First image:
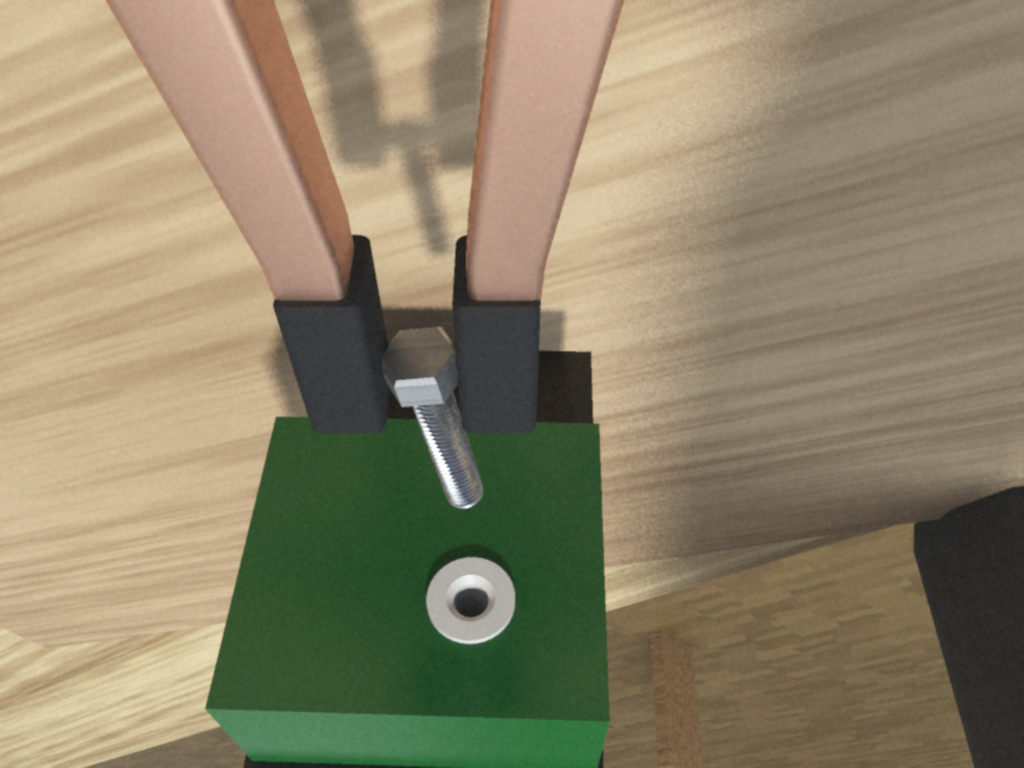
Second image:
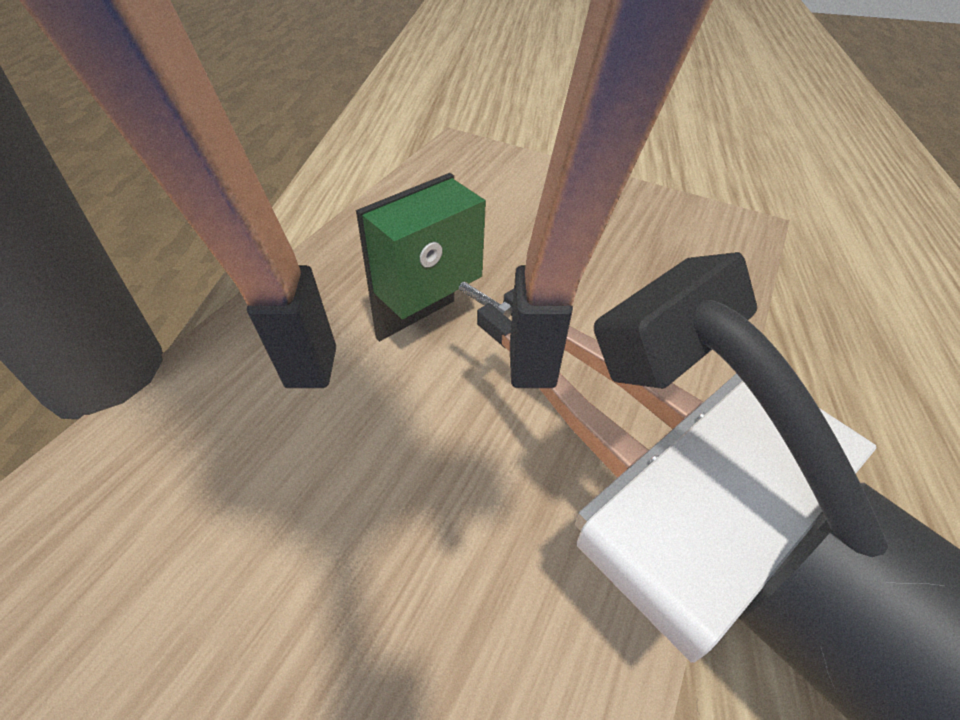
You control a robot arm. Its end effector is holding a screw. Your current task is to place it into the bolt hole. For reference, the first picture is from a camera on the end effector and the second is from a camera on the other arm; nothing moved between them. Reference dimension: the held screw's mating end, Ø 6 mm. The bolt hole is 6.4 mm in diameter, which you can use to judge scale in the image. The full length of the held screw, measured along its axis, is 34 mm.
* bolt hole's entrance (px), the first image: [470, 597]
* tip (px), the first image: [465, 492]
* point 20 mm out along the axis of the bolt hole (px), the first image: [465, 546]
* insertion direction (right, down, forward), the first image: [0.01, 0.61, 0.79]
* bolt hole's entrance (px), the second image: [431, 255]
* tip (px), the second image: [462, 286]
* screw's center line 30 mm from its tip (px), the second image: [501, 310]
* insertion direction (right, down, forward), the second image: [-0.65, -0.58, 0.50]
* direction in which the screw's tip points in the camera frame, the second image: [-0.74, -0.51, 0.44]
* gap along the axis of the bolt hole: 29.4 mm
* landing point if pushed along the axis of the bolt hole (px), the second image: [431, 261]
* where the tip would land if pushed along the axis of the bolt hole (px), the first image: [473, 574]
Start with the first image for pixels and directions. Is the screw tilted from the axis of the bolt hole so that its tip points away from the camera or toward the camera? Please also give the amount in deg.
toward, 1°
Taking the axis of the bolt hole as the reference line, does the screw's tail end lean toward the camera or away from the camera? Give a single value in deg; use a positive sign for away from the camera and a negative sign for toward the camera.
1
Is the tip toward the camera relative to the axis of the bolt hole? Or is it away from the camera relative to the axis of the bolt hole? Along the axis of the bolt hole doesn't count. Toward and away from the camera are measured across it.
away
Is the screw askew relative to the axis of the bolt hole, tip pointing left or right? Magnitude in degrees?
right, 7°
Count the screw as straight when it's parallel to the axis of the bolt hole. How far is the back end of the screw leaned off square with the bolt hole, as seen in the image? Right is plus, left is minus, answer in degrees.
-7°
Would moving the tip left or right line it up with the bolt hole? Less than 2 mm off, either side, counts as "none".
none
